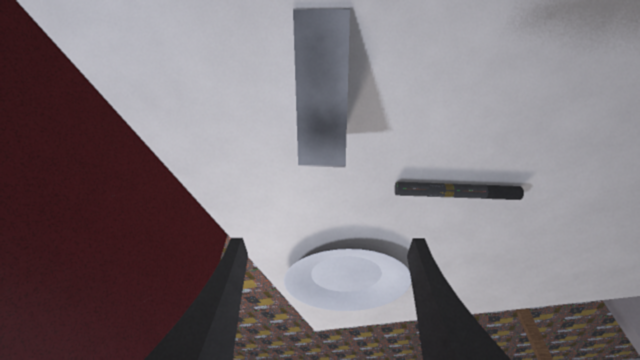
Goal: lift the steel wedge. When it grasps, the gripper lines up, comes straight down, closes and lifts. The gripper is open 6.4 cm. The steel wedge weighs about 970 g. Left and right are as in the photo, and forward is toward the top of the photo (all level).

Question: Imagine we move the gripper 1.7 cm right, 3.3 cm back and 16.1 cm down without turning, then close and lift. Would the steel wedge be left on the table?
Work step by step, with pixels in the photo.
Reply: Open fingertips: [308, 108] and [383, 107]
Their height above the table: 2.0 cm
Way in: a finger hits the steel wedge at [303, 123].
Answer: Yes
